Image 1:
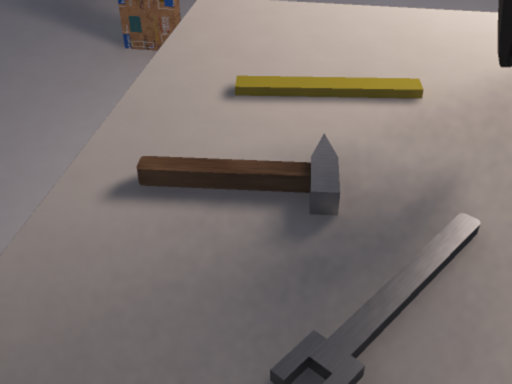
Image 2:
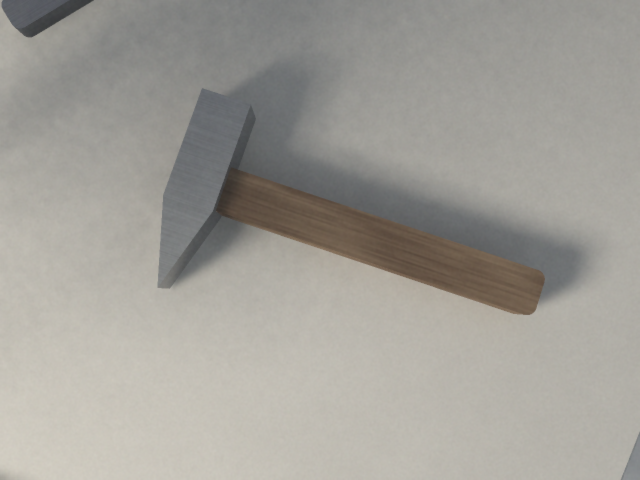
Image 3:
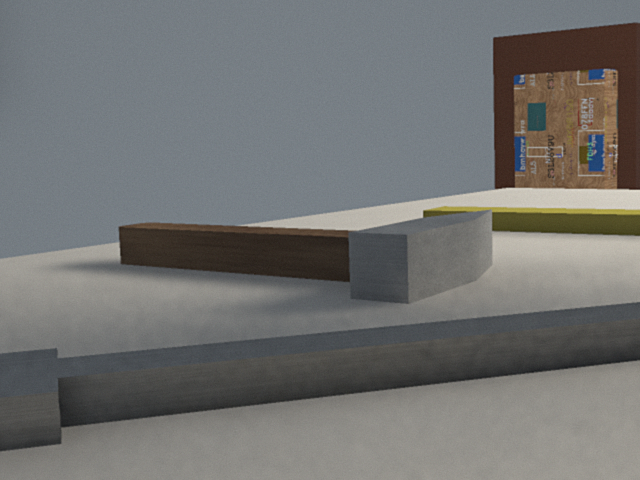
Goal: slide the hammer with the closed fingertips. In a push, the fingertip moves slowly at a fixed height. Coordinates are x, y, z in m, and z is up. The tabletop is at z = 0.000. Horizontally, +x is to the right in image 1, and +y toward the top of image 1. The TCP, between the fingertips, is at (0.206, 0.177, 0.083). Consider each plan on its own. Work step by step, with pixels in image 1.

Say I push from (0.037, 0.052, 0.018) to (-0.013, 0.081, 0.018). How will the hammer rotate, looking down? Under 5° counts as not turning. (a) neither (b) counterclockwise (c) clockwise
Center of mass: (314, 177)
Path: (367, 176) to (318, 161)
Looking along the push, its line passes 0.024 m right of the center of mass.
Pushing on the right turns it counterclockwise.
Answer: b

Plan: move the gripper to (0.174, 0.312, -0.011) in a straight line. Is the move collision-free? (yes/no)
Path of the gripper's tip: (505, 66) to (433, 87)
Height above the table: 0.083 m to -0.011 m
After 0.148 m, a finger hits the table at (439, 86).
Answer: no

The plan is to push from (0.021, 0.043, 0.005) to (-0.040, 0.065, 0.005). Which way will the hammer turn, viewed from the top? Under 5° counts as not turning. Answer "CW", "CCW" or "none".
Center of mass: (314, 177)
Path: (352, 191) to (292, 179)
Looking along the push, its line passes 0.001 m right of the center of mass.
That leaves almost no lever to turn it.
Answer: none

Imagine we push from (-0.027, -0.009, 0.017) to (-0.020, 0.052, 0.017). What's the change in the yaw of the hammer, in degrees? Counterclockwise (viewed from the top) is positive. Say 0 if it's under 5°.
Center of mass: (314, 177)
Path: (311, 214) to (313, 177)
The line of the push goes through the center of mass.
That leaves almost no lever to turn it.
Answer: 0

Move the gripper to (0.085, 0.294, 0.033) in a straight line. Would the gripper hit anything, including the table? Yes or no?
Path of the gripper's tip: (505, 66) to (377, 64)
Height above the table: 0.083 m to 0.033 m
Nothing is in the way.
Answer: No

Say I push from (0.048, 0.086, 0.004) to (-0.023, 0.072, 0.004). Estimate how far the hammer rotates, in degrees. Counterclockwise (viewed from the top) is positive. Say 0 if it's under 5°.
Center of mass: (314, 177)
Path: (371, 168) to (308, 176)
Looking along the push, its line passes 0.016 m right of the center of mass.
Pushing on the right turns it counterclockwise.
Answer: 35
